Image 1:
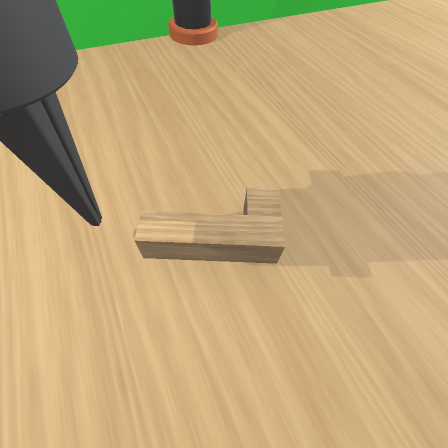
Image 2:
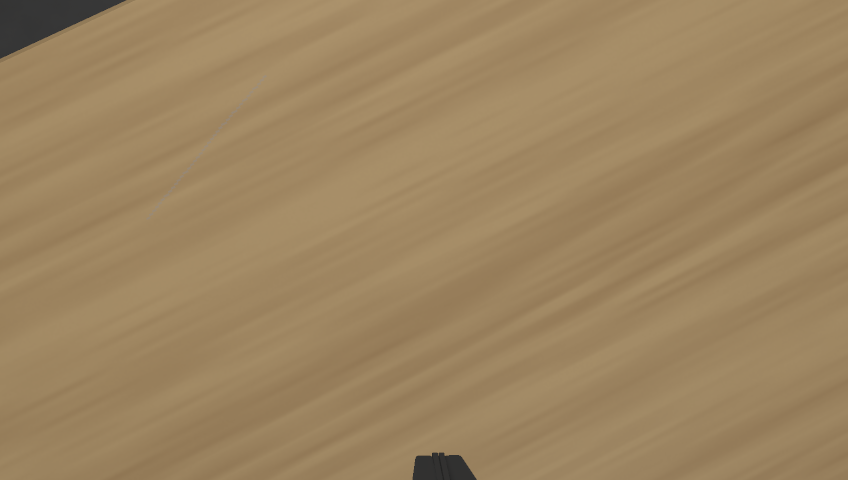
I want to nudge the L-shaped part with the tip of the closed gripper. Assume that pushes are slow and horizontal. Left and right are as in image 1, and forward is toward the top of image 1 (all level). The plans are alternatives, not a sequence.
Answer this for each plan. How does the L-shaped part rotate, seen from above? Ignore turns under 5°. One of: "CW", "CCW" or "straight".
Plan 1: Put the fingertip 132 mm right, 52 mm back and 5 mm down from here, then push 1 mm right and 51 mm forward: CCW
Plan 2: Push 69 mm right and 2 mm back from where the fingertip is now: straight
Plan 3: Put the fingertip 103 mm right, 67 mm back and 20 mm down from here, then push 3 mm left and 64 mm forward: CW
